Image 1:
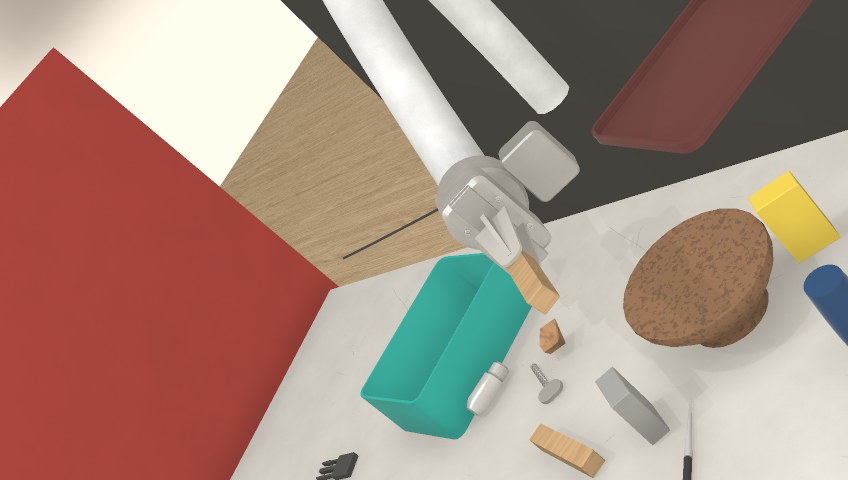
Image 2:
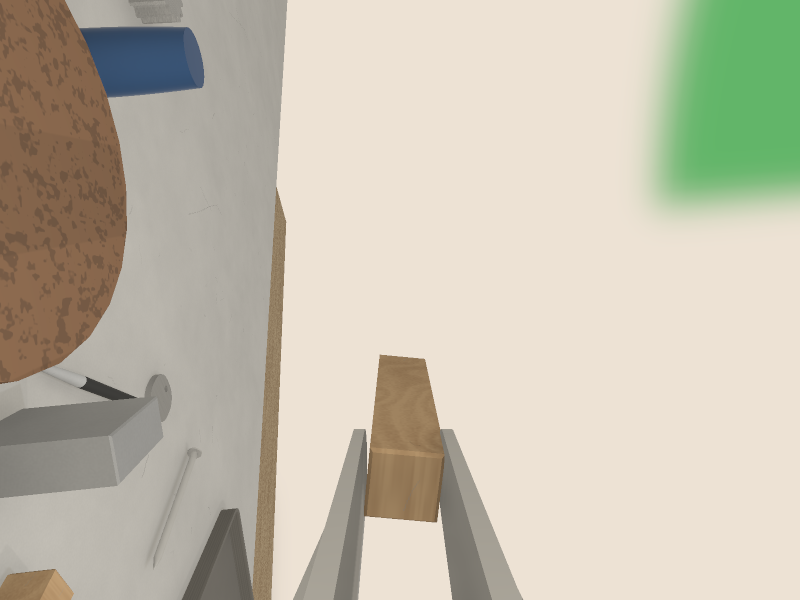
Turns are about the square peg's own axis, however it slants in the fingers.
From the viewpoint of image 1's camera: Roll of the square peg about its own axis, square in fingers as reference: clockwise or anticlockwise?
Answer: Anticlockwise

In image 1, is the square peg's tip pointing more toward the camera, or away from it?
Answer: Toward

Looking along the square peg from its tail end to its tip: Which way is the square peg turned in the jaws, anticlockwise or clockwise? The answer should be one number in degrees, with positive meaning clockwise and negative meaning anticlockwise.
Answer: 5.6

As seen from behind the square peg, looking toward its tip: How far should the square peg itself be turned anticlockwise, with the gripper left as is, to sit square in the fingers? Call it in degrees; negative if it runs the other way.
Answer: 5.6

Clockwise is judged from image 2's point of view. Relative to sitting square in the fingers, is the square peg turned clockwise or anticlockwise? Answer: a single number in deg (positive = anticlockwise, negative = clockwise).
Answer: -5.6
